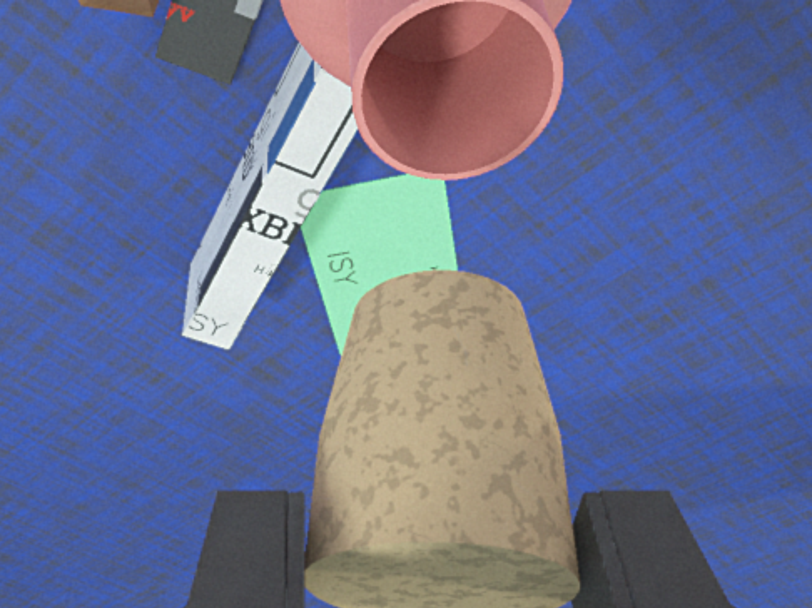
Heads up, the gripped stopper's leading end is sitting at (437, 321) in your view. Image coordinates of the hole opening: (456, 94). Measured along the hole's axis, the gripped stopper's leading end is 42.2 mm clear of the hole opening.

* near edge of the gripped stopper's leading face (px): (424, 270)
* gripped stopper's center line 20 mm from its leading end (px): (437, 458)
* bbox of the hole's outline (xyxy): [361, 1, 553, 173]
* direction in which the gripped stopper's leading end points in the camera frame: [0.07, -0.88, 0.47]
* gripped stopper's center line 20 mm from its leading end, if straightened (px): (453, 441)
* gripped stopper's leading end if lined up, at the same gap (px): (493, 278)
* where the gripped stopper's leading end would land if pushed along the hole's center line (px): (412, 136)

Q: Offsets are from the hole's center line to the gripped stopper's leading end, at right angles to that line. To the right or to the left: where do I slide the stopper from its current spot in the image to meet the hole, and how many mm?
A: To the right, 7.9 mm

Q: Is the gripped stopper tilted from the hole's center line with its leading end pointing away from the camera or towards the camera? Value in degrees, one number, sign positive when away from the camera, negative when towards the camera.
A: -10

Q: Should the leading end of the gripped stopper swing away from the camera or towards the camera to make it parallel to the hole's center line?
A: away

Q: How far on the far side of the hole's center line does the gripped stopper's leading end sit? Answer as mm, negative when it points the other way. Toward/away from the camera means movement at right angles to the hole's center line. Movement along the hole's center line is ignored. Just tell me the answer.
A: +5.8
